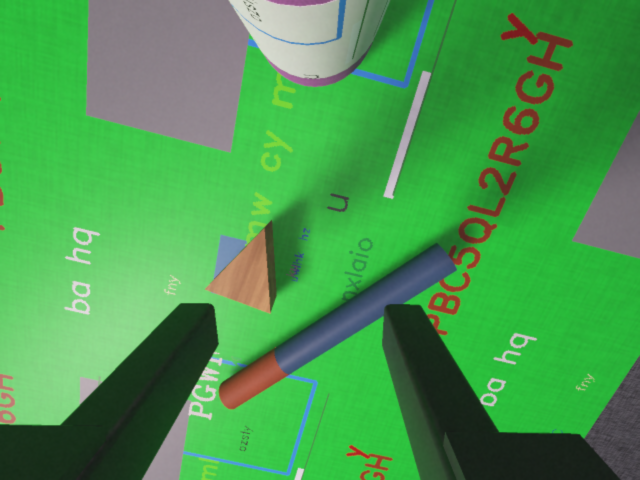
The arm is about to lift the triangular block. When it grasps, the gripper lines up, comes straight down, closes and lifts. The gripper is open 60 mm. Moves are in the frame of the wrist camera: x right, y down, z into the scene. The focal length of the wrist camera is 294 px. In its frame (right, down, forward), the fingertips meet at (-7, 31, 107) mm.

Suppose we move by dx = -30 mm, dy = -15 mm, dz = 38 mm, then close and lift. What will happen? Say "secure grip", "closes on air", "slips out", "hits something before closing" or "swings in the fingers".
secure grip
